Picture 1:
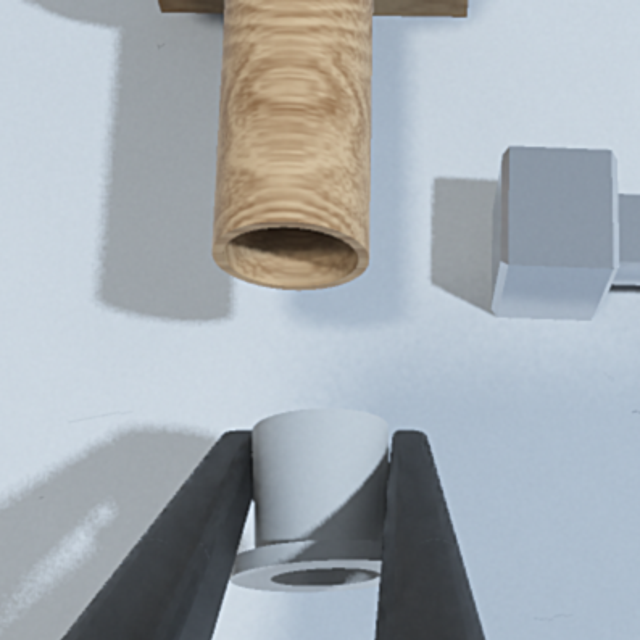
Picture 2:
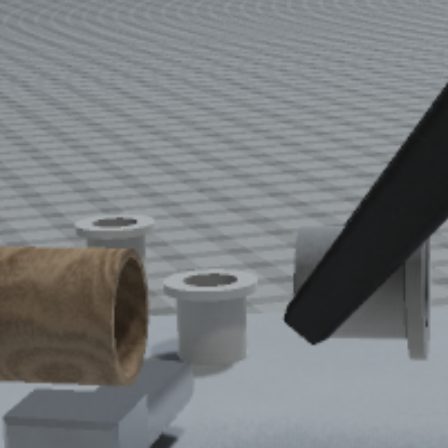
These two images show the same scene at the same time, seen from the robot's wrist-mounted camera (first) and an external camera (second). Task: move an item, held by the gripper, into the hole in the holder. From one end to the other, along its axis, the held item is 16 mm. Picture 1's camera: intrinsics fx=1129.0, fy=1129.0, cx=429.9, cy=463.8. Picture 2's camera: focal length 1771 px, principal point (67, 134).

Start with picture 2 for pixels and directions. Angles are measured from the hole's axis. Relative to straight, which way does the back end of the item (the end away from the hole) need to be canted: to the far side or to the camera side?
Camera side
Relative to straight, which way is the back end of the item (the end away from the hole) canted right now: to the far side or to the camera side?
Far side
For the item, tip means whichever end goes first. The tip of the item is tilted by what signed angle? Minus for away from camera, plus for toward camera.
+3.2°
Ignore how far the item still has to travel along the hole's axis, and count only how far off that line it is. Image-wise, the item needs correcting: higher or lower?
Lower
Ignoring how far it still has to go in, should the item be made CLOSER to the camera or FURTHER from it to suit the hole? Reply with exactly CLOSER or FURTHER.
CLOSER
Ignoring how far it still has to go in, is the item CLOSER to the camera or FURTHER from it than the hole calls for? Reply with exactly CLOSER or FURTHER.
FURTHER
